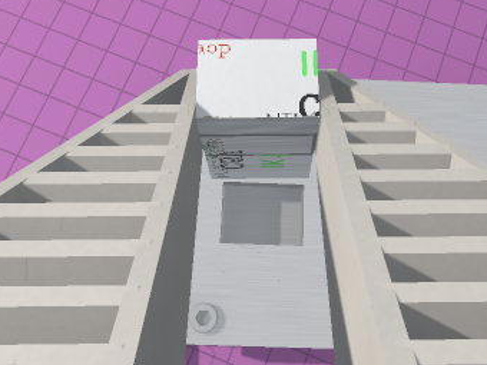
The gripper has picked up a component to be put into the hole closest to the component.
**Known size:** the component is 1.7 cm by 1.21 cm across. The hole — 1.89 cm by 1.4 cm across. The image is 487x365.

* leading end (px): (260, 145)
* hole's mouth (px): (262, 213)
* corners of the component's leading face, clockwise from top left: (213, 114), (306, 113), (308, 177), (211, 178)
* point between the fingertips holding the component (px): (258, 91)
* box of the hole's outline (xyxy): [219, 181, 304, 246]
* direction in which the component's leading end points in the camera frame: [0.00, 0.43, 0.90]

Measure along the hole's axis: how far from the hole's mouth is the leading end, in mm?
Can't tell exactly from nearly end-on: roughly 35 to 52 mm. A side view would help.
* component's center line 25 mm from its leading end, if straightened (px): (265, 108)
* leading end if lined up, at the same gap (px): (270, 185)
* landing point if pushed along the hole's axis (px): (254, 182)

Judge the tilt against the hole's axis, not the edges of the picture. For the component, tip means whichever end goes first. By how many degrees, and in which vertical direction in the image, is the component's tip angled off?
7° down

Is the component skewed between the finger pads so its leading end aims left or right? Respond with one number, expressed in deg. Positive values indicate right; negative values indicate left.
1

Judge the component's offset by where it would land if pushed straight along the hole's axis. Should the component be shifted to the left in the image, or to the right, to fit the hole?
It should be shifted to the right.

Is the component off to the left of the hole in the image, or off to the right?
It's off to the left.

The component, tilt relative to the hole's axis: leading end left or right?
right

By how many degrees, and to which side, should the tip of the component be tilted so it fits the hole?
3° to the left

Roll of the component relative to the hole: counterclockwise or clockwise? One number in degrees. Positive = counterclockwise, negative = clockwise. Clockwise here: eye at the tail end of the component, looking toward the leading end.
2

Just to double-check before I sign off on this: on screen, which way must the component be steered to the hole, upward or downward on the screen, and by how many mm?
Downward, 7.1 mm

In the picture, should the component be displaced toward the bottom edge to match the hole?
Yes
